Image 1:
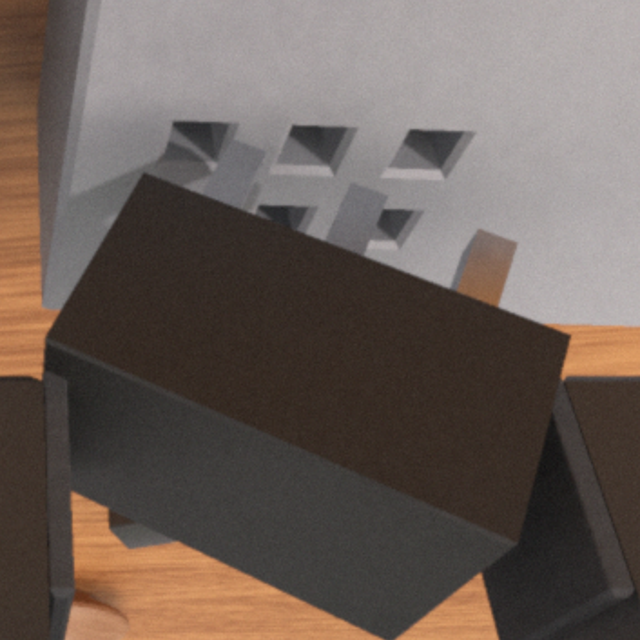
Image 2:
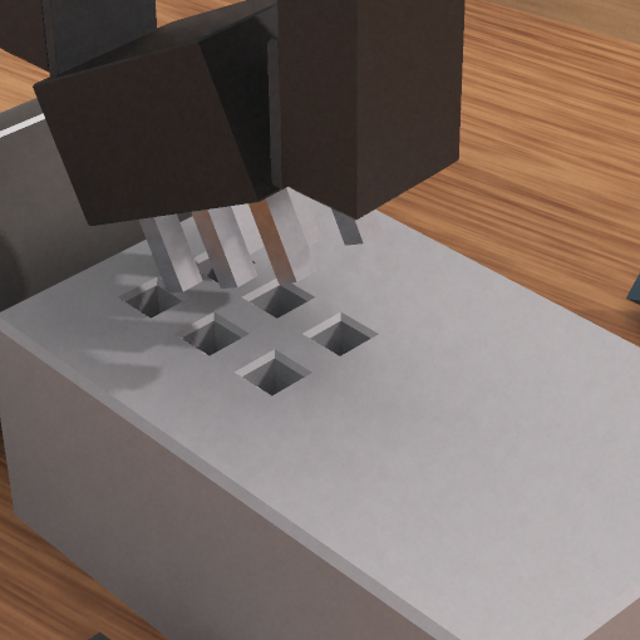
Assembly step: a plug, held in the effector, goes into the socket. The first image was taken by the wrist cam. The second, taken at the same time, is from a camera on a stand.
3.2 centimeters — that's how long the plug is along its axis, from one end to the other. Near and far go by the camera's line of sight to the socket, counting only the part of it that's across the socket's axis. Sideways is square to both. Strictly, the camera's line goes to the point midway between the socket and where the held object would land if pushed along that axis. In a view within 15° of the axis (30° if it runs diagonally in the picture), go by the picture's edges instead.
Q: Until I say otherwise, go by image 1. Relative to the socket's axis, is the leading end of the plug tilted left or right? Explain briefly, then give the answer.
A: Leading end at (344, 241)
30 mm back along its center line: (240, 481)
If it were straight, that would be at (408, 520)
The difference has a component of 154.3 px left
At about 12.14 px/mm, that's 154.3 / 12.14 = 12.7 mm
Its back end leans asin(12.7 / 30) = 25° that way, so its leading end points right
Answer: right
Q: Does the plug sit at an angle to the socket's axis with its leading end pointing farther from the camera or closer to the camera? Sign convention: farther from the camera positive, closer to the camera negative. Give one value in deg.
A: 12
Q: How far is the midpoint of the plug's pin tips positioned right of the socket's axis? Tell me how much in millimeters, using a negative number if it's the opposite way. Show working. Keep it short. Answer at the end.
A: Leading end at (344, 241), socket at (293, 190)
Gap along the axis ≈ 8.6 mm
Pushed straight in, it lands at (329, 176)
Its miss has a component of 37.8 px right
Scale that way ≈ 9.96 px/mm
Offset = 37.8 / 9.96 = 3.8 mm
Answer: 3.8
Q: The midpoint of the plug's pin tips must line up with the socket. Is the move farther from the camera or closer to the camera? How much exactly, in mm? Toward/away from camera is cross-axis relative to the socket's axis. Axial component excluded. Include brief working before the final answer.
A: Image 1: leading end at (344, 241), socket at (293, 190)
Image 2: leading end at (272, 263), socket at (245, 315)
Let g be the gap along the axis, d the offset away from image 1's camera, and s the offset to the right in image 1
s ≈ 3.8 mm
In image 1 it looks 6.1 mm out along the axis: 0.78 g + 0.63 d - 0.01 s = 6.1
In image 2 it looks 6.6 mm out along the axis: 0.82 g - 0.53 d - 0.23 s = 6.6
Solving: g = 8.6 mm, d = -0.9 mm
Answer: farther, 0.9 mm
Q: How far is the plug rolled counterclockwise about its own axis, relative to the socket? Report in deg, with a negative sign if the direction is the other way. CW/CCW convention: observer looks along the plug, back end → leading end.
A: 3
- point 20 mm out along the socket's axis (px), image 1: (325, 348)
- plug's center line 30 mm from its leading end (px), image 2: (189, 47)
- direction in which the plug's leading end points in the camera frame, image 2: [0.36, 0.90, 0.24]
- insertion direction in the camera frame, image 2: [0.05, 0.80, 0.59]
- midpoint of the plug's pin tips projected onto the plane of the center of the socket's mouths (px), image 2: (273, 317)
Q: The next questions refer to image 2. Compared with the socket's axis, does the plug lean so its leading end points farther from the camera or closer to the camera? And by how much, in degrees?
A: closer, 21°
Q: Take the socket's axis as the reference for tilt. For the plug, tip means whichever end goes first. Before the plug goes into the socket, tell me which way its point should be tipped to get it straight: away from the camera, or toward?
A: Away
